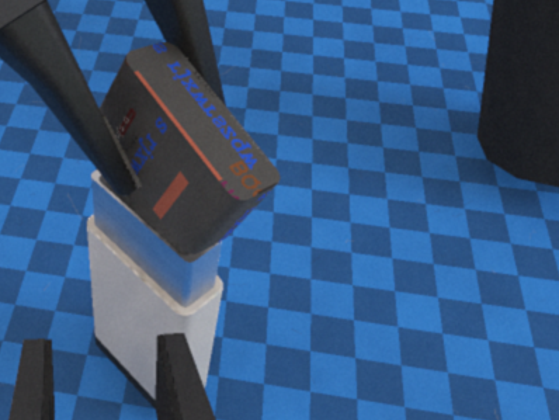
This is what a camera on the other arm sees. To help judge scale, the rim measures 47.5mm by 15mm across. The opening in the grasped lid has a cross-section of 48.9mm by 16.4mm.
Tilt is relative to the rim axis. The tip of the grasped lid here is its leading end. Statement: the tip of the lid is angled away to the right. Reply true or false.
false

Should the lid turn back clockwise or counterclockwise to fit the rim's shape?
counterclockwise

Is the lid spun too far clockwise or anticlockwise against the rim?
clockwise

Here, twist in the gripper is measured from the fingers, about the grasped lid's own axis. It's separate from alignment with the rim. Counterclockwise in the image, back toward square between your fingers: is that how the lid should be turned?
Yes

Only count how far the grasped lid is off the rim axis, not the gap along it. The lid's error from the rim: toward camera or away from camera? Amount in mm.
Toward camera, 3 mm.

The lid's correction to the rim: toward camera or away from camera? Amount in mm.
Away from camera, 3 mm.

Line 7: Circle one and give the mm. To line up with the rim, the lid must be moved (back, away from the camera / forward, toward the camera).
Back, away from the camera, 3 mm

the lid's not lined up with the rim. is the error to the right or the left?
to the right

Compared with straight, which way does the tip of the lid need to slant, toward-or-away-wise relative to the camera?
Toward the camera
